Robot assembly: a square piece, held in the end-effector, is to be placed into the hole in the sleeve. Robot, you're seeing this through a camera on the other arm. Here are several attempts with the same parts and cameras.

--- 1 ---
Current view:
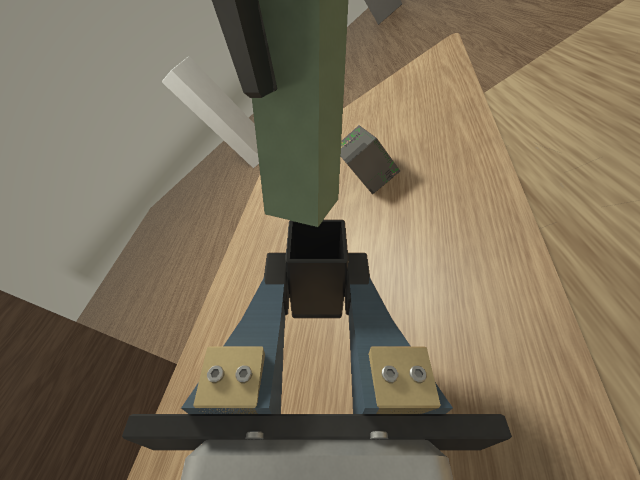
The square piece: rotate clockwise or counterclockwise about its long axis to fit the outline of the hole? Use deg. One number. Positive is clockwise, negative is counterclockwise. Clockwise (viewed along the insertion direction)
-23
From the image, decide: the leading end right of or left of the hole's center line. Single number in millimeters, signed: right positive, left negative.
-5
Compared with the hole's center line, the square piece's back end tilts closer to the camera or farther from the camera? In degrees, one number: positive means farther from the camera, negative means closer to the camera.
10

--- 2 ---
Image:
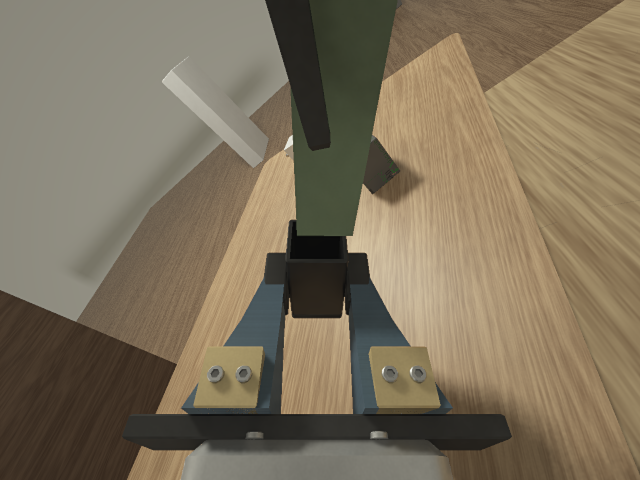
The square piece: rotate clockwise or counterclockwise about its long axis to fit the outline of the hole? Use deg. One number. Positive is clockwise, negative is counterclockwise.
0
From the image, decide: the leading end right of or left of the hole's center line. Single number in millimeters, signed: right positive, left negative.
3
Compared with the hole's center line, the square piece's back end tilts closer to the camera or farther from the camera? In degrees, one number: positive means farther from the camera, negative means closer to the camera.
-7

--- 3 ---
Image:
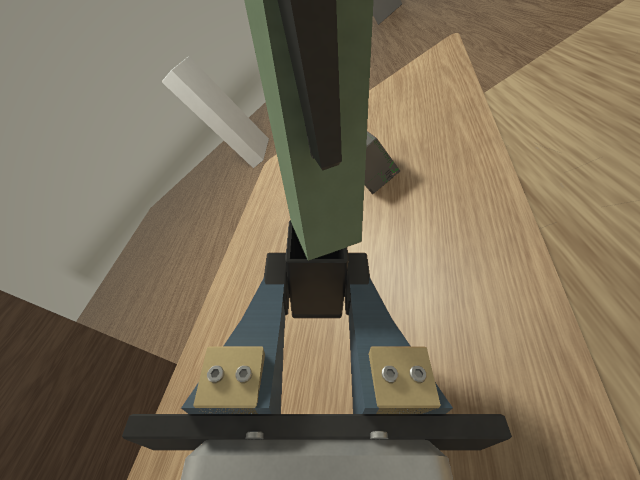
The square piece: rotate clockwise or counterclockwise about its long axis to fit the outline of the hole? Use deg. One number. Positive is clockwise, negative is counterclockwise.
20
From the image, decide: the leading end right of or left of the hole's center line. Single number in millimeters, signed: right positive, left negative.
3
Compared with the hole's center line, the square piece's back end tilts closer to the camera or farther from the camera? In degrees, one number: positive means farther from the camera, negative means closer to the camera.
-4

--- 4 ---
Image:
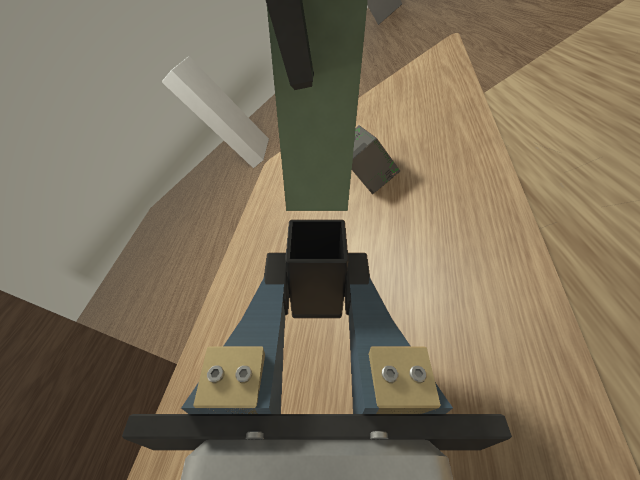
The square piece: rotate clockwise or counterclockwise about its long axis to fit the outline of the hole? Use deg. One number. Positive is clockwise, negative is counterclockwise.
0
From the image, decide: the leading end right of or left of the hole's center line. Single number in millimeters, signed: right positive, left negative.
0
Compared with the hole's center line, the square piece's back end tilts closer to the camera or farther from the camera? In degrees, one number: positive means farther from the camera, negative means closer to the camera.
0

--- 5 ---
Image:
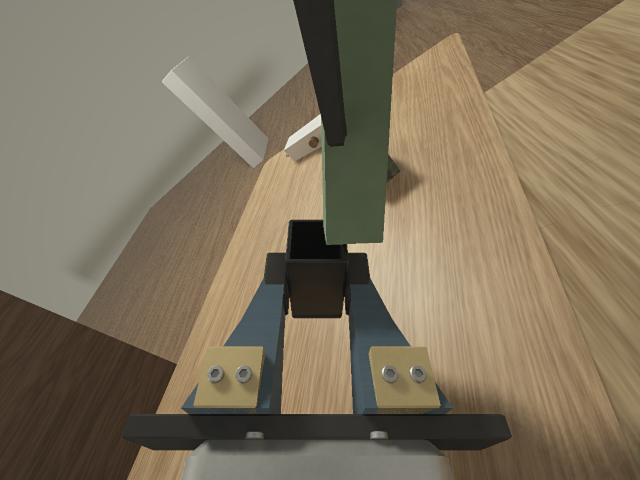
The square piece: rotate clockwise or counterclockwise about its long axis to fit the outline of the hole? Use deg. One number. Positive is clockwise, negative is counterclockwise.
2
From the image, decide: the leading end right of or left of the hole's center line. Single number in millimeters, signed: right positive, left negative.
13
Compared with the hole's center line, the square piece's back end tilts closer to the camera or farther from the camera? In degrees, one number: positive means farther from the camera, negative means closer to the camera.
24

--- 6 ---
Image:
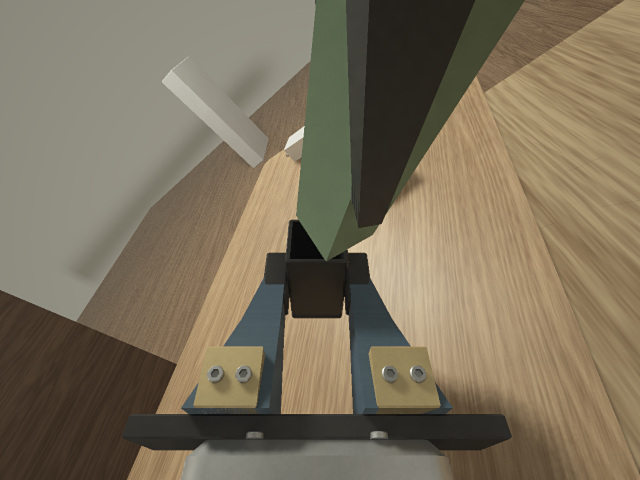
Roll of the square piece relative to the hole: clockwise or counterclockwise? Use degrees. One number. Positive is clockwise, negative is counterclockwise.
-33
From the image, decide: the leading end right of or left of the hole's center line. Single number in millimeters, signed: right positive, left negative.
6
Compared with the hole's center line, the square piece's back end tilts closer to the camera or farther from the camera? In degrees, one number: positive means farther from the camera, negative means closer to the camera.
-19

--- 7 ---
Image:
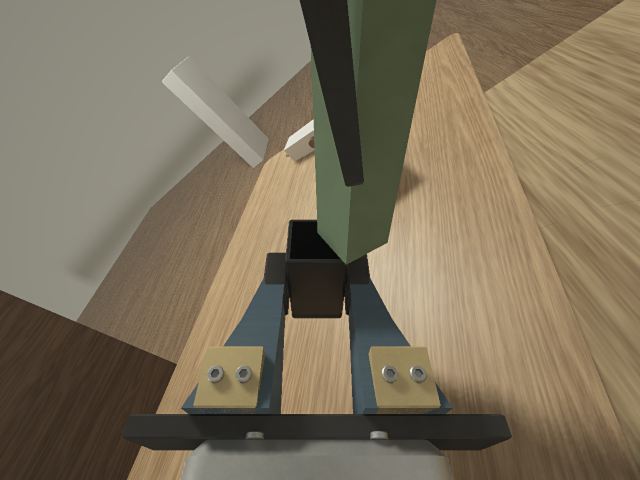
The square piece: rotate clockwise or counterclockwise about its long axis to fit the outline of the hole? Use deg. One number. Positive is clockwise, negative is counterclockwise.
32
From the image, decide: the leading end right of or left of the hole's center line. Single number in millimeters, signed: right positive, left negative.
13
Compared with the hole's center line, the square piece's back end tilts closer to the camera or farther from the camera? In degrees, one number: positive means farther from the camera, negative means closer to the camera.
0

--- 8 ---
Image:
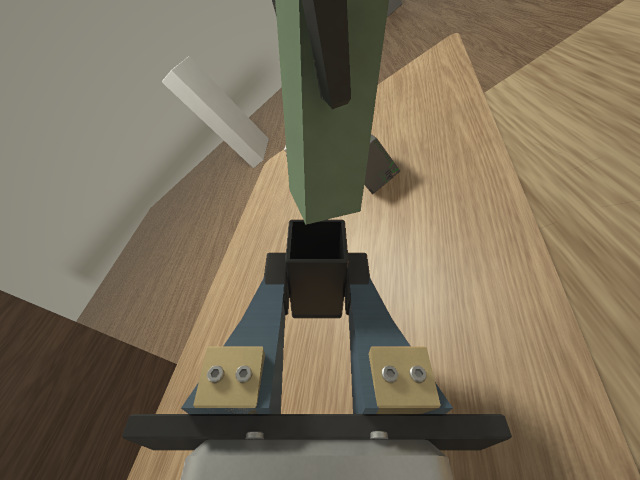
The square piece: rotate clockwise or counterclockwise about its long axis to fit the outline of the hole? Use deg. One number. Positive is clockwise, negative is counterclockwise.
19
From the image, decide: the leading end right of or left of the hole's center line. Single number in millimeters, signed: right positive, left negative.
2
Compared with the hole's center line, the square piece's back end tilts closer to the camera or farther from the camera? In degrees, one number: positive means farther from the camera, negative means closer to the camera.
1
